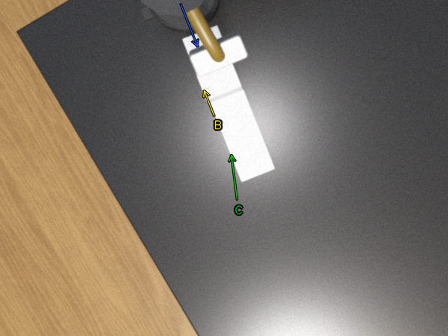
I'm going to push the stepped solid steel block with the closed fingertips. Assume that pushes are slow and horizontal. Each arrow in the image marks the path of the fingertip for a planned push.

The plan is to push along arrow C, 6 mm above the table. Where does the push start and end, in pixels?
From (237, 199) to (231, 155)

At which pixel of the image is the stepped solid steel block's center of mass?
(220, 82)

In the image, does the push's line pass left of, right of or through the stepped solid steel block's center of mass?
Through it

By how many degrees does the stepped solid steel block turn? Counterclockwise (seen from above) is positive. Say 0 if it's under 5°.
0
